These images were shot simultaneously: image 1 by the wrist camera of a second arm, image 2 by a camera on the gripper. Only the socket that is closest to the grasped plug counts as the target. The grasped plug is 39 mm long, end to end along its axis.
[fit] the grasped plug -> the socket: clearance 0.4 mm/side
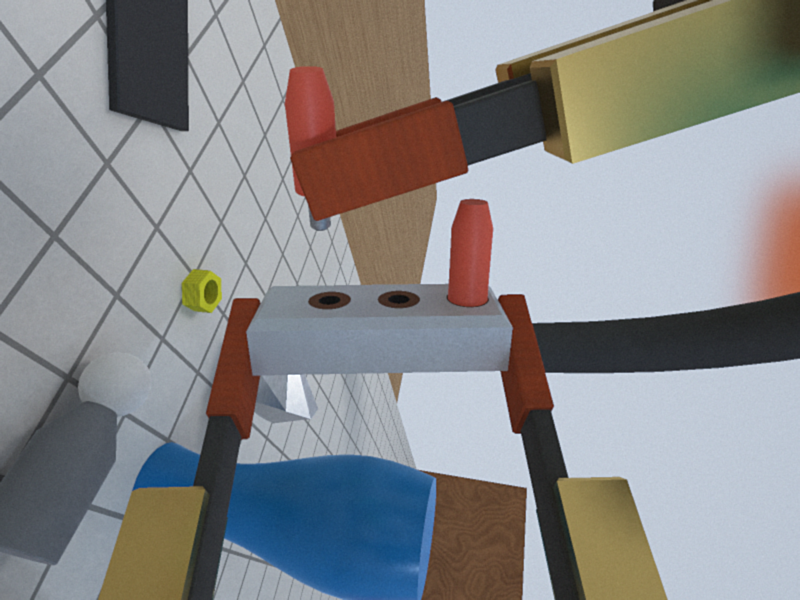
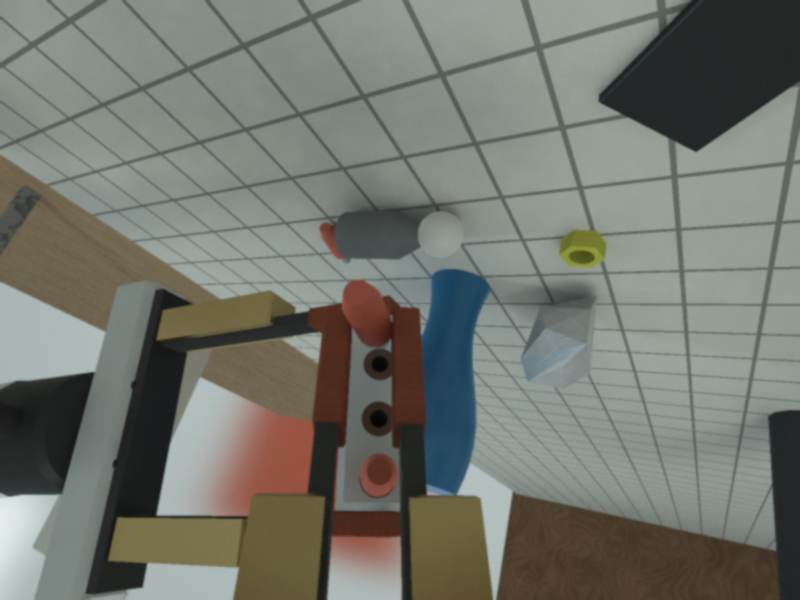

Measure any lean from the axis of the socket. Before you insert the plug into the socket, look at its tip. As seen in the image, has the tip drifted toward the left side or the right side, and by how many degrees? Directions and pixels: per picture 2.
The right side, 11 degrees

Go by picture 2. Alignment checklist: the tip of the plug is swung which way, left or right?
right

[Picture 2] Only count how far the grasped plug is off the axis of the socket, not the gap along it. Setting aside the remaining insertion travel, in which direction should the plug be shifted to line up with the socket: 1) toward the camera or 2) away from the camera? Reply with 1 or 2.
1

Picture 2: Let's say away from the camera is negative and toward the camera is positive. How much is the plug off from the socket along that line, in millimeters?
-1.1 mm
